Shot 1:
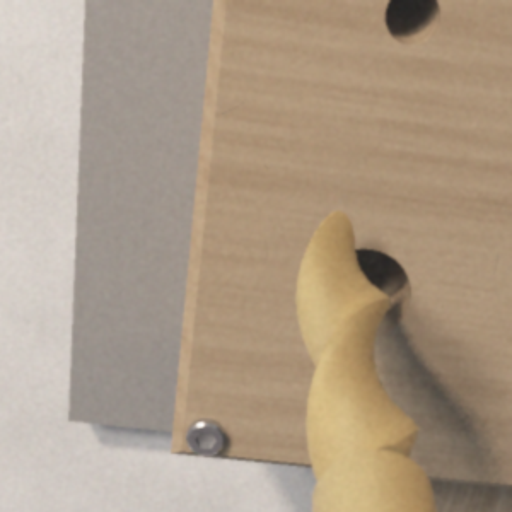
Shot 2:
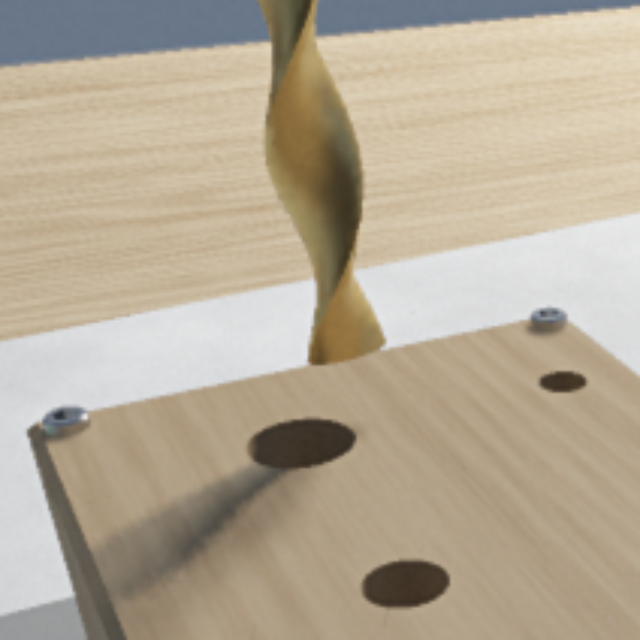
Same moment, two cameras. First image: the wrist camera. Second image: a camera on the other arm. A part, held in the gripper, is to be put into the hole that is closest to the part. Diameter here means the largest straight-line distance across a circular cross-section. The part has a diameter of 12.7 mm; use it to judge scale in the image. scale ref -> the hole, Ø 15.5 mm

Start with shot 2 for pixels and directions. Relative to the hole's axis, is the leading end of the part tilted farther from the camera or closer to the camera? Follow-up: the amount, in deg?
Farther, 1°
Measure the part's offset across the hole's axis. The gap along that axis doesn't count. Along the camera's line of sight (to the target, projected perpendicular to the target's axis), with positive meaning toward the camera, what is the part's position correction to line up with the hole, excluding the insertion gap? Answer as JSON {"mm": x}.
{"mm": 9}
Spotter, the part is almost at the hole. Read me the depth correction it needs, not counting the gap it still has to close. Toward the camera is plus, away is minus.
+9 mm
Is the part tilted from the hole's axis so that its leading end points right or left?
Right
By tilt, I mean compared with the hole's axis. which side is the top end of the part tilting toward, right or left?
left
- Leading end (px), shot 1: (335, 251)
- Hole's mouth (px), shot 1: (362, 295)
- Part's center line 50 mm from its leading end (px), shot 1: (363, 438)
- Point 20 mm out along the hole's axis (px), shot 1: (373, 353)
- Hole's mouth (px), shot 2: (301, 442)
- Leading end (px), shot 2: (347, 352)
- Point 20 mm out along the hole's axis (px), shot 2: (279, 312)
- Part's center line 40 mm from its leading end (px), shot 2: (298, 70)
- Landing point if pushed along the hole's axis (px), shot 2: (355, 409)
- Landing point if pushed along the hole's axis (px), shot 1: (331, 227)
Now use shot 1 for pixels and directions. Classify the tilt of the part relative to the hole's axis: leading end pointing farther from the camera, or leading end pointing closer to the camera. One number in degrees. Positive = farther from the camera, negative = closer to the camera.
-2
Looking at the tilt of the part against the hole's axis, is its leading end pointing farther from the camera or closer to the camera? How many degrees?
Closer, 2°
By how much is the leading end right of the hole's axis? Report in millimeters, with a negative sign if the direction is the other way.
-3
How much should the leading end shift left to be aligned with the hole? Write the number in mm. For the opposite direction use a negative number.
-3
